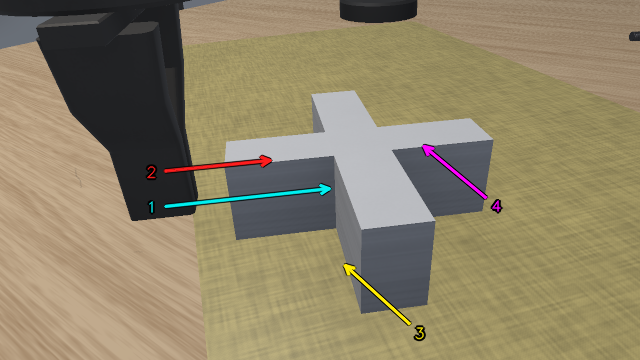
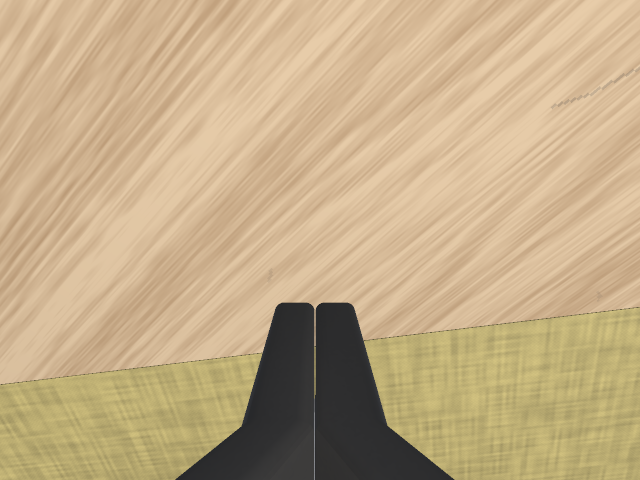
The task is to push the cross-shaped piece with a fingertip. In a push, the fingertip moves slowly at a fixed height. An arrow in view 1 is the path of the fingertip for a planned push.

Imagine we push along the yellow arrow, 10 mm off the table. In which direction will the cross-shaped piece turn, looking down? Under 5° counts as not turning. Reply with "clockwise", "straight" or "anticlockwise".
clockwise
